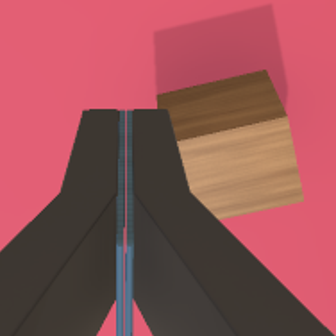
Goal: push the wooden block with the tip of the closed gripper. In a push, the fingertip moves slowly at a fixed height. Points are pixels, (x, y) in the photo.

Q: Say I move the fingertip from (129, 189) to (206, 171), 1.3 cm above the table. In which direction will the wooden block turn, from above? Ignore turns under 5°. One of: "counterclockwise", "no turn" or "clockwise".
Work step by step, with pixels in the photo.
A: In the photo, it goes mostly right.
The center of mass is at (226, 145). Projected to the push's height, it's at (225, 139).
The push's line passes below the center of mass.
Pushing right, below the center of mass, turns it counterclockwise.
Answer: counterclockwise
